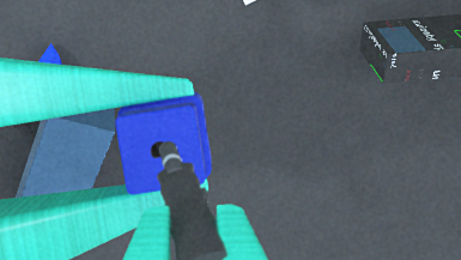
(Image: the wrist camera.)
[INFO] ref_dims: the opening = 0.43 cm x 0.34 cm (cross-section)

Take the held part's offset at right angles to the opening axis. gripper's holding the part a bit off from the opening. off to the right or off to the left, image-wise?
to the right

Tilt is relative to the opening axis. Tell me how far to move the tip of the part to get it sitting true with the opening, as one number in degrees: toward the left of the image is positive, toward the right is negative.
-10°

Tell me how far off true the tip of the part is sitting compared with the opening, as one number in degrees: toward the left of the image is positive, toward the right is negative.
10°

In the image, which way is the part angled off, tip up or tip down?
Tip up

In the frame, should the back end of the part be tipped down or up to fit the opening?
up

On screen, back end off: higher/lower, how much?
Lower, 11°

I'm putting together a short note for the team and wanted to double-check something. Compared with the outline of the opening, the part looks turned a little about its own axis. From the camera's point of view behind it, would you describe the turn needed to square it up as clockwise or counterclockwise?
Clockwise

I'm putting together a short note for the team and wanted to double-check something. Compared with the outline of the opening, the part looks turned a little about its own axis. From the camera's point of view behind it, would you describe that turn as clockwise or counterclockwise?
Counterclockwise

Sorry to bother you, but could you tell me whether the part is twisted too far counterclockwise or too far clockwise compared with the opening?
Counterclockwise

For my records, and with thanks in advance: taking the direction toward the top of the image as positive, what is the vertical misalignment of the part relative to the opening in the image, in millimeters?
+2.0 mm

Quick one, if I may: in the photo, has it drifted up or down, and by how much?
Up, 2.0 mm
